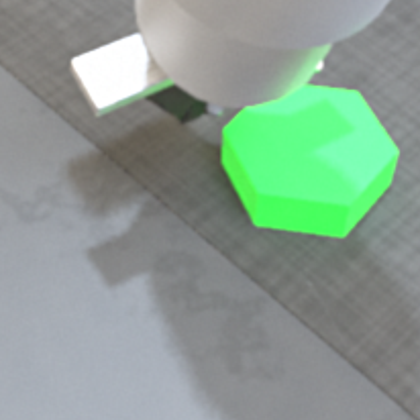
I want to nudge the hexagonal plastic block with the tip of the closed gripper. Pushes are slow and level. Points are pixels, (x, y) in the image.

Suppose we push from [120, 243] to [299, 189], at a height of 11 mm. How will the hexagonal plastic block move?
It slides, and turns counterclockwise by about 30° (seen from above).
